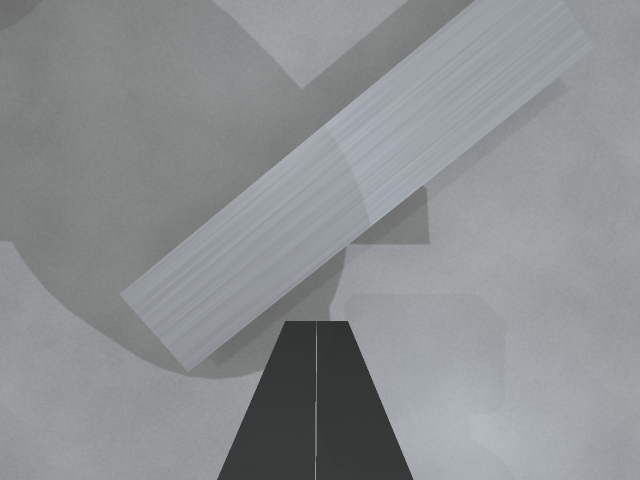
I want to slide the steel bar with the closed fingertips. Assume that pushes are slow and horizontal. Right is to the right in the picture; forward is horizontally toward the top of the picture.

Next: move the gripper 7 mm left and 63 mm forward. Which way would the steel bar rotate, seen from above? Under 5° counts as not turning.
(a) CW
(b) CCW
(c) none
a

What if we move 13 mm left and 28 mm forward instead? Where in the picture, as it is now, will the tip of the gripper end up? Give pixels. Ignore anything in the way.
(266, 233)
